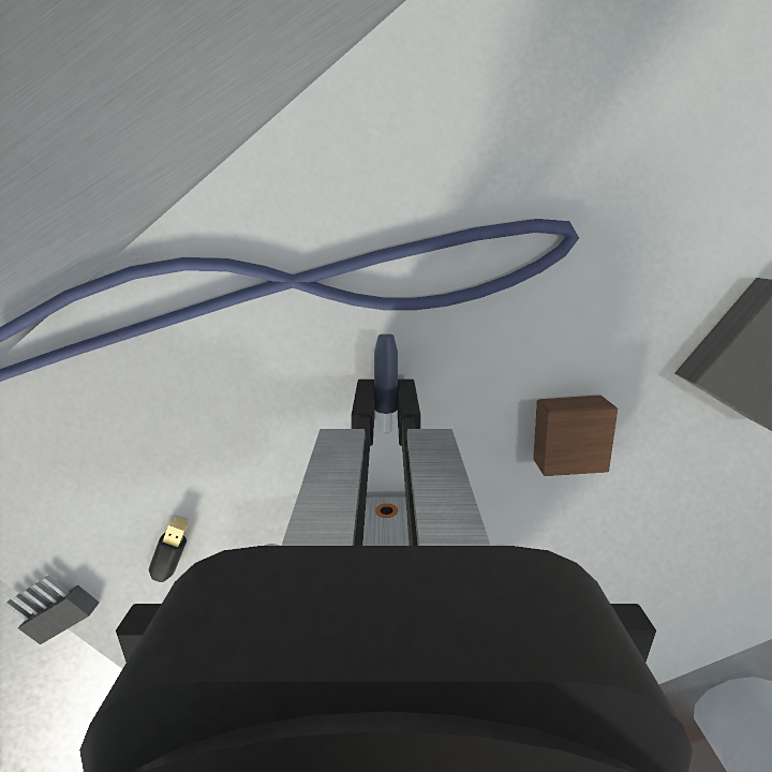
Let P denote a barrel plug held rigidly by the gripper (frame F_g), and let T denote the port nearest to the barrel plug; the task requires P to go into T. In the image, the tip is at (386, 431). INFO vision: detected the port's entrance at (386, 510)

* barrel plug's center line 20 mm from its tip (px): (386, 389)
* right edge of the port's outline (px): (393, 510)
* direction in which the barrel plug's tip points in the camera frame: [0.00, 0.93, 0.36]
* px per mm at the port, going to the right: 2.1
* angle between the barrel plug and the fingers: 90°
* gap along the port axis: 41 mm
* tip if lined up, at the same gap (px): (384, 434)

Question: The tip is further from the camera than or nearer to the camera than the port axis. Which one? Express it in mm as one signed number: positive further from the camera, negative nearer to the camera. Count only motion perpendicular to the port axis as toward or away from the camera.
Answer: 3

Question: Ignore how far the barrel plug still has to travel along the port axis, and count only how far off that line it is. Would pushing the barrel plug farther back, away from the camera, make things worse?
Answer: Yes
